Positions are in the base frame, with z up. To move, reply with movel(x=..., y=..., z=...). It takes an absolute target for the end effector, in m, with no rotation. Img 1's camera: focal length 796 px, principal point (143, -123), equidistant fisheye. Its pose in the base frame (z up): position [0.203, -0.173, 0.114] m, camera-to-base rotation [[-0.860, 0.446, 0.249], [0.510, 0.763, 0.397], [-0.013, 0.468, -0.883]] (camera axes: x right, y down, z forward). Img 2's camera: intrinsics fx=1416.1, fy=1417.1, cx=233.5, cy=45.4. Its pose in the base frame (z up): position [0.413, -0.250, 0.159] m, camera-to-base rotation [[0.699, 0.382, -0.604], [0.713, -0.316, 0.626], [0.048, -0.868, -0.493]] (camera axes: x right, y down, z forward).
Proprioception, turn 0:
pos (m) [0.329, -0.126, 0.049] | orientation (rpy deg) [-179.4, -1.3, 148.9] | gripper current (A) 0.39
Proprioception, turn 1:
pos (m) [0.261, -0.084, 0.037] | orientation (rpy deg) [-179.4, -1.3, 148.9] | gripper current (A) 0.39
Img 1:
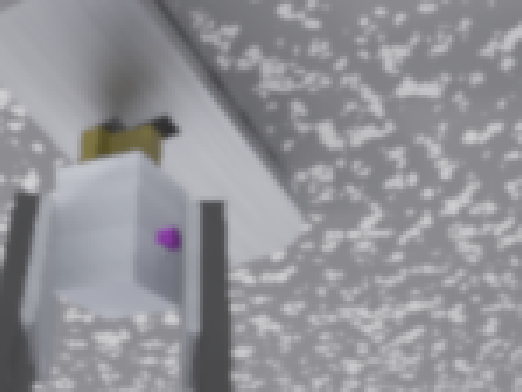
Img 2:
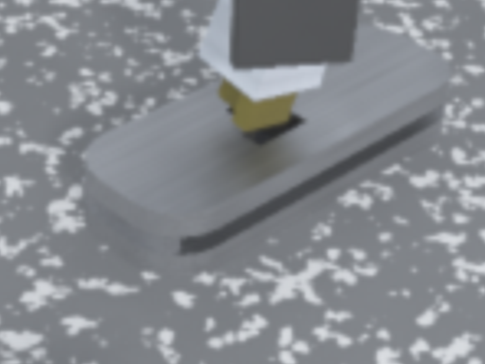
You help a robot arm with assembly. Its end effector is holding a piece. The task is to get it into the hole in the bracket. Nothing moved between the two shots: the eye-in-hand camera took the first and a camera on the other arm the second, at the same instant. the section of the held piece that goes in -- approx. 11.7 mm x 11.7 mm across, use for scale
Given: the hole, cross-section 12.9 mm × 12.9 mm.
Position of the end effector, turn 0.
[0.329, -0.126, 0.049]
